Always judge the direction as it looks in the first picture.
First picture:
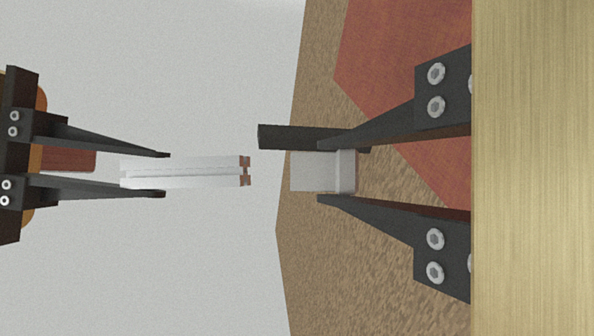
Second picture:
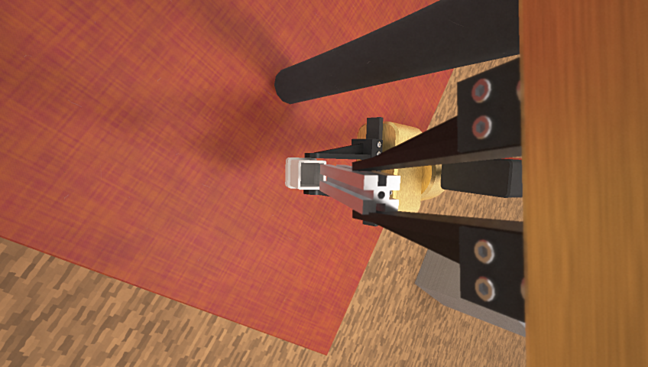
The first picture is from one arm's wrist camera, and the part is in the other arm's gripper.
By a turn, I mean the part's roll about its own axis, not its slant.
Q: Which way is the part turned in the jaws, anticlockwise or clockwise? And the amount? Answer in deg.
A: Anticlockwise, 1°

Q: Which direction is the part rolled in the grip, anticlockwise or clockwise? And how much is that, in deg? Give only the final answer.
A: Anticlockwise, 1°
